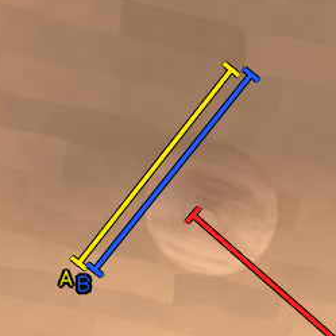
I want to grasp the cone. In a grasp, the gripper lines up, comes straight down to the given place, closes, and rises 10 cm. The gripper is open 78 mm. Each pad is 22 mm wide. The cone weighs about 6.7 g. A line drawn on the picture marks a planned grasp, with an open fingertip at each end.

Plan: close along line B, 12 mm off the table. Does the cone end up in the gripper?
No.
